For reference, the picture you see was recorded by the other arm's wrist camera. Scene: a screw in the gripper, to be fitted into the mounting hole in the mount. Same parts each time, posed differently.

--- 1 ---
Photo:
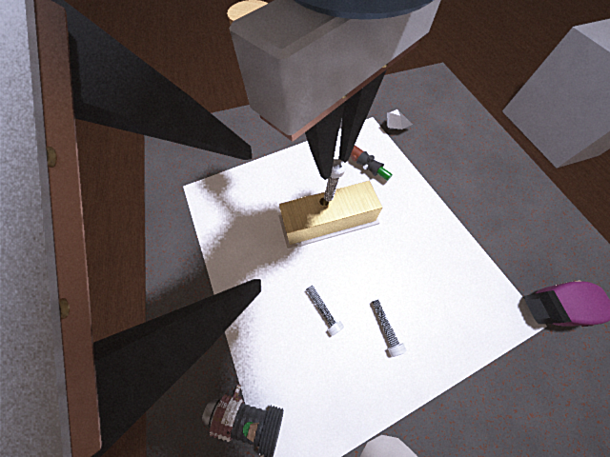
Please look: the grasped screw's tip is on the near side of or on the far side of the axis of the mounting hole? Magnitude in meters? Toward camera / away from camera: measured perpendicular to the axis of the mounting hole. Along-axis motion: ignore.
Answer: 0.0030 m to the near side
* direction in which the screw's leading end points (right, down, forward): [-0.06, 0.44, 0.90]

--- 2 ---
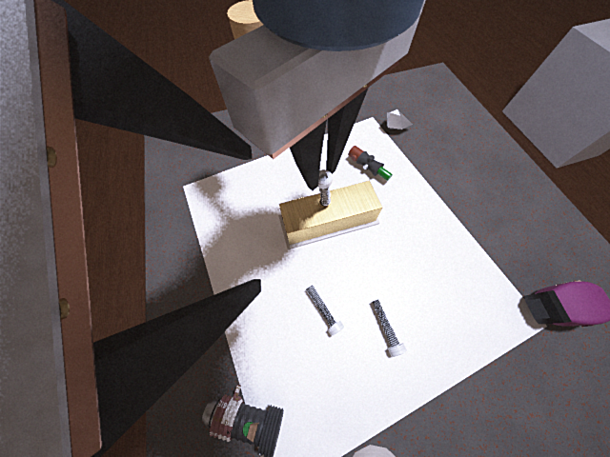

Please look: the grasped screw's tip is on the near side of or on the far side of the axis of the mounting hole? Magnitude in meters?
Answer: 0.0034 m to the near side
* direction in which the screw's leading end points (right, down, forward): [0.12, 0.35, 0.93]

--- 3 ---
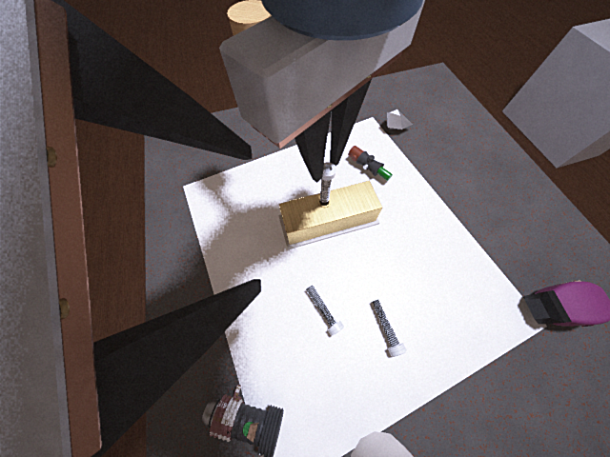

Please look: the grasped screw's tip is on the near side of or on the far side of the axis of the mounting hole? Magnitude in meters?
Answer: 0.0000 m
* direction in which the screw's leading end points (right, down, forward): [0.02, 0.44, 0.90]

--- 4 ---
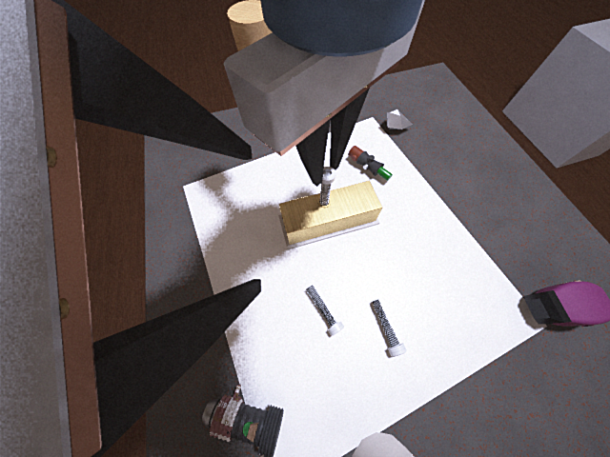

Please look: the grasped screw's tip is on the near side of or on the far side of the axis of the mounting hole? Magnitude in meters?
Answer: 0.0002 m to the near side
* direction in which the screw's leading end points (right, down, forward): [0.01, 0.44, 0.90]

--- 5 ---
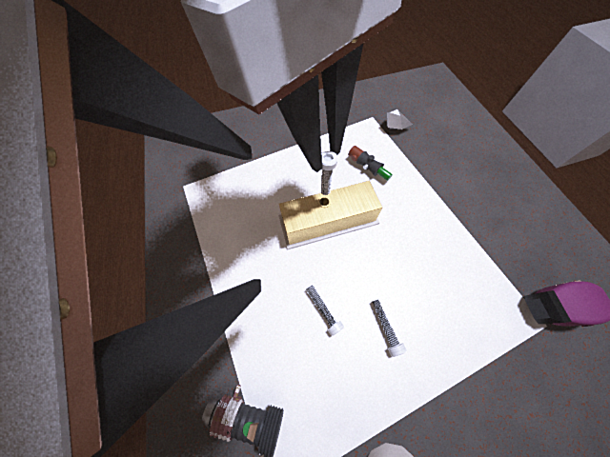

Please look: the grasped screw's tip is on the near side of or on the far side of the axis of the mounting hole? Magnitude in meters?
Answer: 0.0002 m to the far side
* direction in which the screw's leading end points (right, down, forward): [0.02, 0.44, 0.90]

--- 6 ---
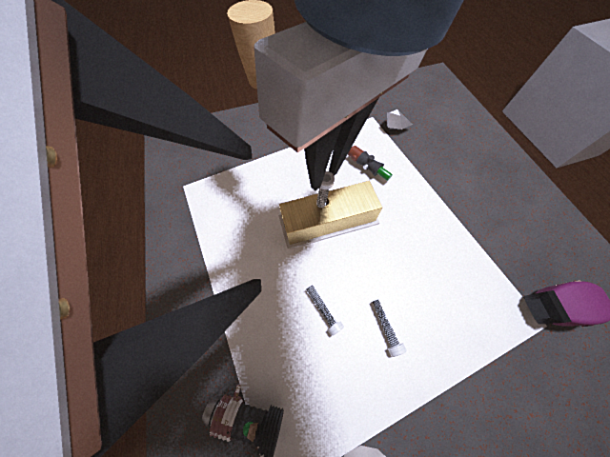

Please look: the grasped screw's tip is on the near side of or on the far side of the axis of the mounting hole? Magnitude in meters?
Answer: 0.0037 m to the near side
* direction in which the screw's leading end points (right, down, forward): [-0.04, 0.39, 0.92]

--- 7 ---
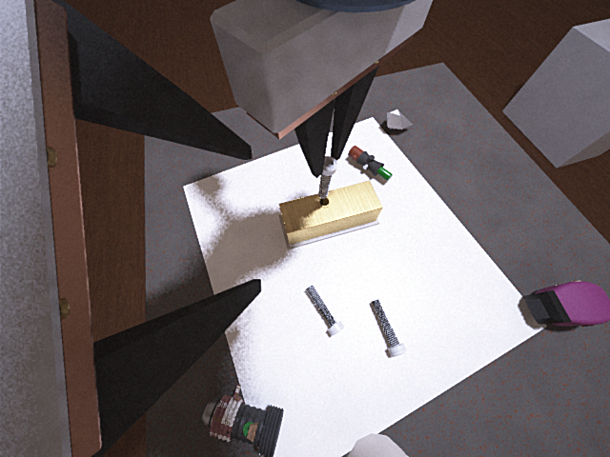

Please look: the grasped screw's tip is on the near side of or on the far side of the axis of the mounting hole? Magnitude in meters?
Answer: 0.0026 m to the near side
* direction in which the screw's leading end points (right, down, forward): [-0.03, 0.41, 0.91]

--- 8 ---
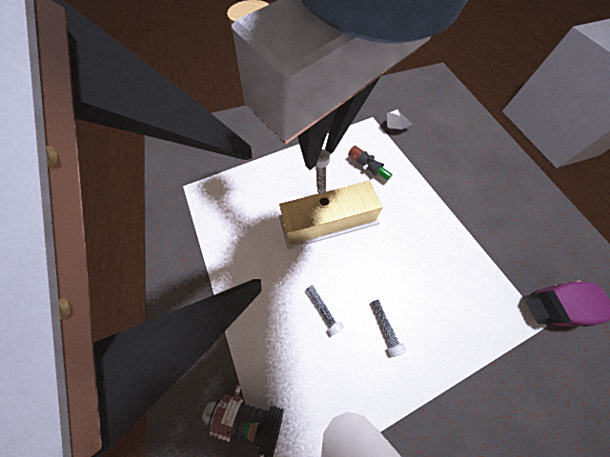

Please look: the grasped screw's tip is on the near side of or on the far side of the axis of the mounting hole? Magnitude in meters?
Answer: 0.0031 m to the far side
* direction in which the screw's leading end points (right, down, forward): [0.07, 0.47, 0.88]
